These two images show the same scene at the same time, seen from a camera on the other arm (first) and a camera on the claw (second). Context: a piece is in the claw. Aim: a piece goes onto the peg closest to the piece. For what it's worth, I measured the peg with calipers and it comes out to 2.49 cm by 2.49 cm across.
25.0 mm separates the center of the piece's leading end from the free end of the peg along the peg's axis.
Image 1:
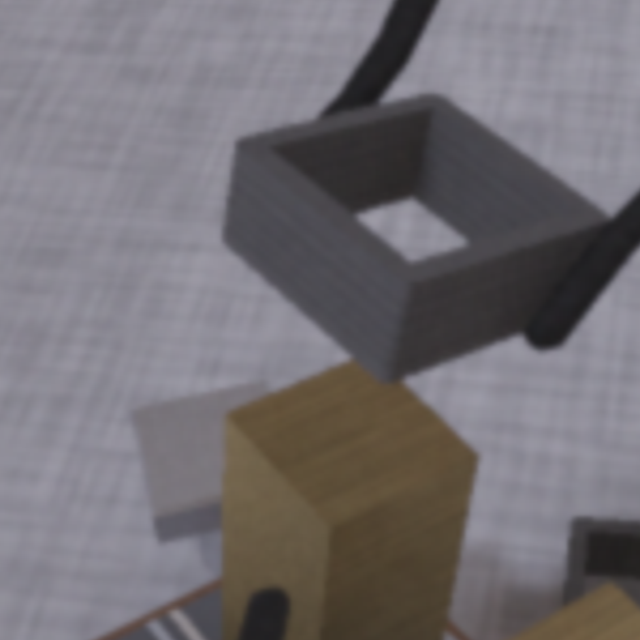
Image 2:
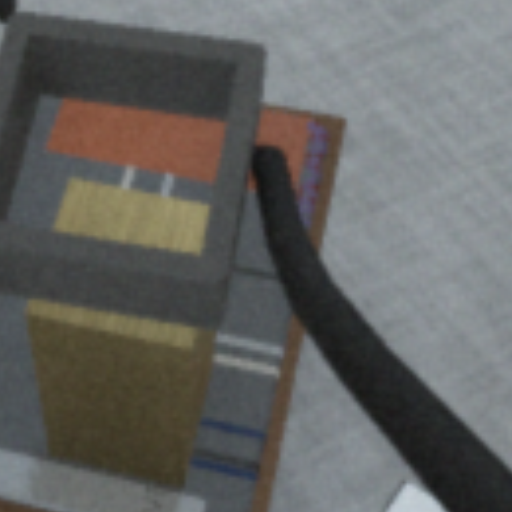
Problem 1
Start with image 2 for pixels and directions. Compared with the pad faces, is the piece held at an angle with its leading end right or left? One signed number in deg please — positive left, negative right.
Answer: -3
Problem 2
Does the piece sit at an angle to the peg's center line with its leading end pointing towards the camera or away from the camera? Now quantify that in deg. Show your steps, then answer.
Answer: Leading end at (116, 194)
10 mm back along its center line: (112, 156)
If it were straight, that would be at (114, 149)
The difference has a component of 6.7 px towards the camera
At about 6.47 px/mm, that's 6.7 / 6.47 = 1.0 mm
Its rear end leans asin(1.0 / 10) = 6° that way, so its leading end points away from the camera
Answer: away, 6°
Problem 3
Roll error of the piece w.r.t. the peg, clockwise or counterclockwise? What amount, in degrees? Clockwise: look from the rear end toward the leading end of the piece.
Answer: counterclockwise, 3°
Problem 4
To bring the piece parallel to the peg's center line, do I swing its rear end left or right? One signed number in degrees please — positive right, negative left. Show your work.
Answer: Leading end at (116, 194)
10 mm back along its center line: (112, 156)
If it were straight, that would be at (114, 149)
The difference has a component of 2.4 px left
At about 8.02 px/mm, that's 2.4 / 8.02 = 0.3 mm
Its rear end leans asin(0.3 / 10) = 2° that way, so its leading end points right
Answer: 2
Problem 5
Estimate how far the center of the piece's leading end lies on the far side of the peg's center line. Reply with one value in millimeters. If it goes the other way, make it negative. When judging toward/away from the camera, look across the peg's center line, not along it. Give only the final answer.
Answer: -5.2
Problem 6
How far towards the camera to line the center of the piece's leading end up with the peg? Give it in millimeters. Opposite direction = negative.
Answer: -5.2
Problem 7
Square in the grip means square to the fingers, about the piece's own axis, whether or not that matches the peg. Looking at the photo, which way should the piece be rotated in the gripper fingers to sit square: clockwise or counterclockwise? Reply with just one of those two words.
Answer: counterclockwise
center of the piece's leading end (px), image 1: (401, 274)
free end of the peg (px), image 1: (351, 433)
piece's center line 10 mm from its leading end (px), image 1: (416, 208)
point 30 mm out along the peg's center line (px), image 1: (371, 257)
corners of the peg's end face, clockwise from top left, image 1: (224, 413), (371, 350), (480, 454), (330, 527)
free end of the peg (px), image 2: (127, 259)
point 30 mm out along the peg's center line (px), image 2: (123, 139)
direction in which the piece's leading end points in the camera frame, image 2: [0.09, 0.47, 0.88]
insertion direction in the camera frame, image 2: [0.06, 0.56, 0.82]
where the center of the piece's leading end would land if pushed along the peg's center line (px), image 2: (120, 290)
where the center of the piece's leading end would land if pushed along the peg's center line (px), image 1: (382, 418)
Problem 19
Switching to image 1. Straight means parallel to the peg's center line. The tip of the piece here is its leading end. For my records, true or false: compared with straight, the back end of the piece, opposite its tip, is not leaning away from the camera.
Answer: False
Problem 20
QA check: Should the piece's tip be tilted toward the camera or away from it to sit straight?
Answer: The tip should be tilted 4° away from the camera.
